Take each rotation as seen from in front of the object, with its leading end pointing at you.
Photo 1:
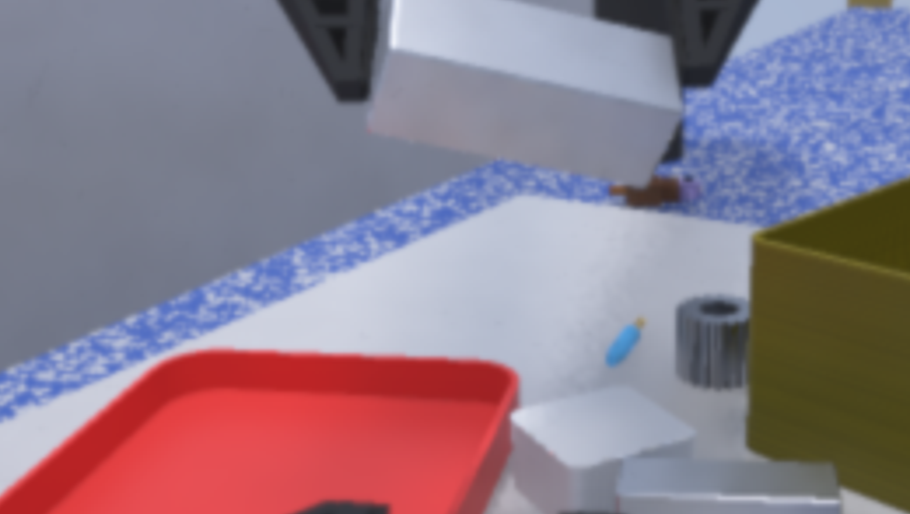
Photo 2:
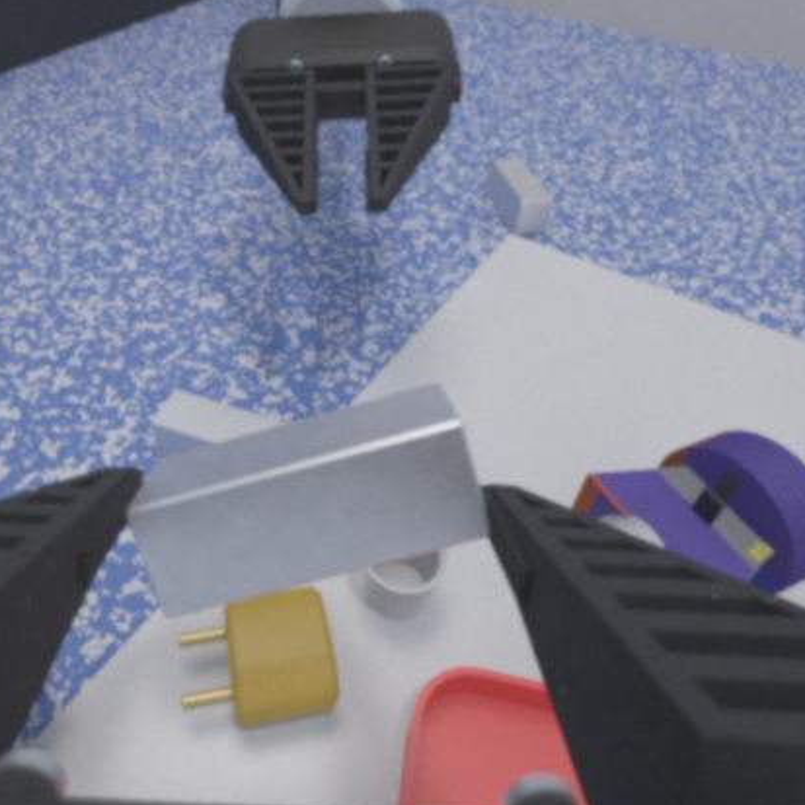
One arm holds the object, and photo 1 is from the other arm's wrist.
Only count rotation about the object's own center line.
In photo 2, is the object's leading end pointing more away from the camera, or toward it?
Away
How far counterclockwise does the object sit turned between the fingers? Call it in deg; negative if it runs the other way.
-19
